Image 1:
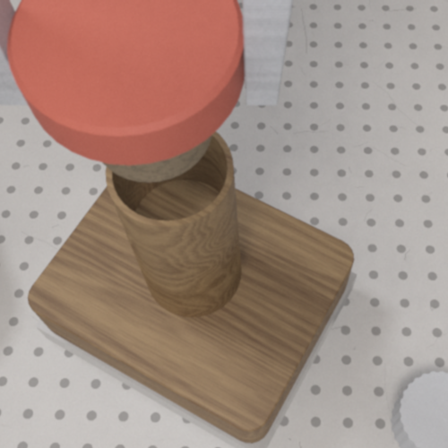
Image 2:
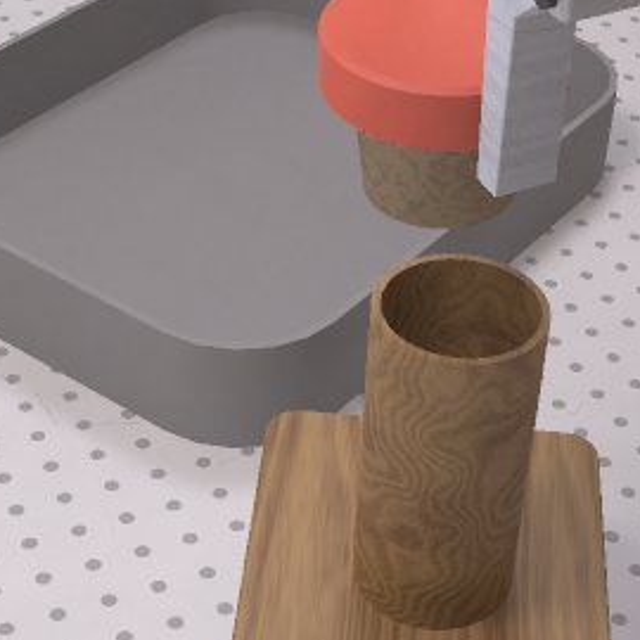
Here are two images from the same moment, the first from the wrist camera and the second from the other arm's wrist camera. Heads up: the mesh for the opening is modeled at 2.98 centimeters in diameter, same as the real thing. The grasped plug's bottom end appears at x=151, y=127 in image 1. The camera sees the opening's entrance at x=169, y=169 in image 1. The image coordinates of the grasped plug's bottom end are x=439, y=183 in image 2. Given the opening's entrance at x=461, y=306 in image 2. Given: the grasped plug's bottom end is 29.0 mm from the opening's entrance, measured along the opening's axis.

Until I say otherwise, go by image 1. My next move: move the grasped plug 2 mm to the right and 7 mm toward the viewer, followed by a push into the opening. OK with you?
Not yet. That move goes the wrong way. Swing the grasped plug's rear end 3° away from the viewer, pivoting on its leading end. Shift the grasped plug 2 mm to the right and 7 mm away from the viewer. Then push it straight in.
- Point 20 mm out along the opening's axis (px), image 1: x=159, y=124
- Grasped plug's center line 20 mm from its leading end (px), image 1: x=136, y=71
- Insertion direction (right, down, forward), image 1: [0.00, 0.43, 0.90]
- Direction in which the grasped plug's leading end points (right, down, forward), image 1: [0.00, 0.38, 0.93]
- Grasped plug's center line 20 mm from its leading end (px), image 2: x=443, y=84
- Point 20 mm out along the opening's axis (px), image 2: x=471, y=217
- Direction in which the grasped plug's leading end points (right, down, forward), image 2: [-0.01, 0.79, 0.61]
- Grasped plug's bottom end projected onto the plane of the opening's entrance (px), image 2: x=426, y=316
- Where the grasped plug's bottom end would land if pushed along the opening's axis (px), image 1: x=168, y=193
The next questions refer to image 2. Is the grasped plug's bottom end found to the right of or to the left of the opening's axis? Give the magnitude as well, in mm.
6 mm left
